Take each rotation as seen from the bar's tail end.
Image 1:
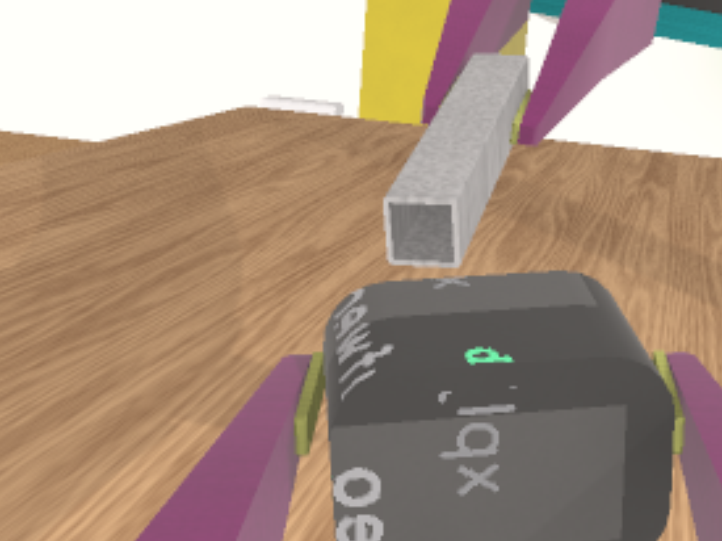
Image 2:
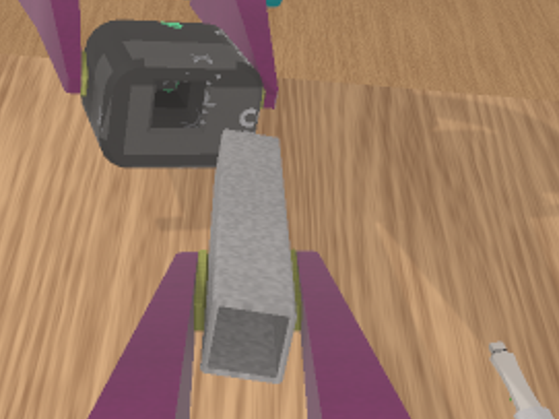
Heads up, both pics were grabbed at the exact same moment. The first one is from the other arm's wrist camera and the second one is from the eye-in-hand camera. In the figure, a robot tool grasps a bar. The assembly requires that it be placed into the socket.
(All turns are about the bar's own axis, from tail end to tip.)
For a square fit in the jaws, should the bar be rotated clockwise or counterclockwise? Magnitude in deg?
Counterclockwise, 10°
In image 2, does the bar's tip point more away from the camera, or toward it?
Away
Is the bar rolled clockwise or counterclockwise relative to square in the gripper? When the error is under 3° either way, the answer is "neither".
Clockwise
